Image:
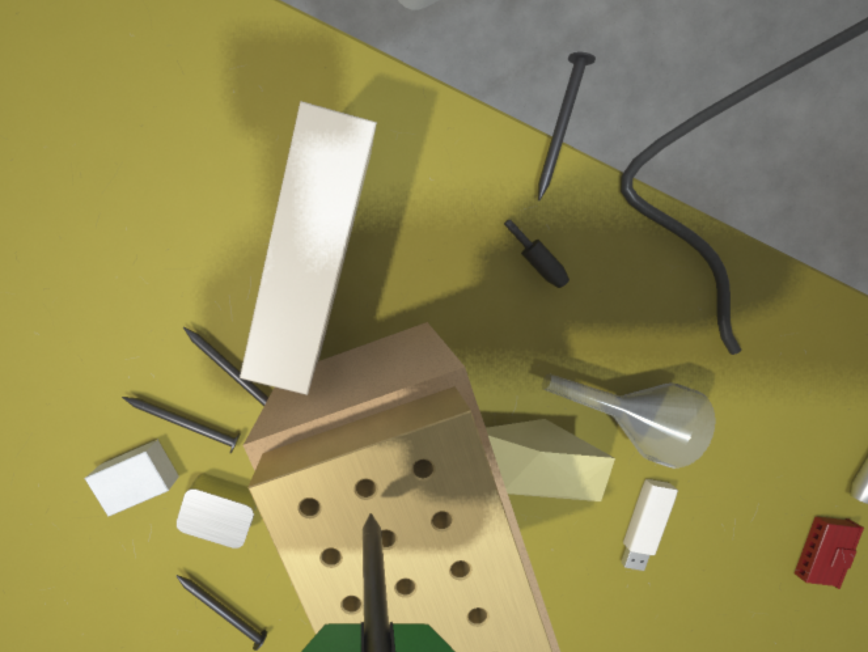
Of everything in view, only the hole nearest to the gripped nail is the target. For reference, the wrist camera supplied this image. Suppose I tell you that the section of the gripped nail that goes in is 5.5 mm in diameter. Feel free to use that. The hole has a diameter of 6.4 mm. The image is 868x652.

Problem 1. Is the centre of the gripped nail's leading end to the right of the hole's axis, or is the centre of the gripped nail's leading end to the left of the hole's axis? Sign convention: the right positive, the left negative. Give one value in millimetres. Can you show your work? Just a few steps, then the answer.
Leading end at [370, 514], hole at [366, 489]
Gap along the axis ≈ 6.9 mm
Pushed straight in, it lands at [370, 501]
Its miss has a component of 3.7 px to the right
Scale that way ≈ 3.18 px/mm
Offset = 3.7 / 3.18 = 1.2 mm
=> 1.2
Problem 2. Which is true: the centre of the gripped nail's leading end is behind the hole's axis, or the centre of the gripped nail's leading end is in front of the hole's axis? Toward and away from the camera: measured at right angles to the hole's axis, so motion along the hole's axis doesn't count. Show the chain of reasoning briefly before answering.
Leading end at [370, 514], hole at [366, 489]
Gap along the axis ≈ 6.9 mm
Pushed straight in, it lands at [370, 501]
Its miss has a component of 12.9 px away from the viewer
Scale that way ≈ 2.89 px/mm
Offset = 12.9 / 2.89 = 4.5 mm
=> behind
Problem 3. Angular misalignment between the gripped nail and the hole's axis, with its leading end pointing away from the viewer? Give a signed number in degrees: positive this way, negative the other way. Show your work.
Leading end at [370, 514]
30 mm back along its center line: [374, 584]
If it were straight, that would be at [374, 584]
The difference has a component of 0.0 px toward the viewer
At about 3.62 px/mm, that's 0.0 / 3.62 = 0.0 mm
Its back end leans asin(0.0 / 30) = 0° that way
=> 0
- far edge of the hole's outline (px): [366, 498]
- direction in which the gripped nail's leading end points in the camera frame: [0.00, -0.21, 0.98]
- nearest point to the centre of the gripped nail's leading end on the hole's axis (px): [366, 500]
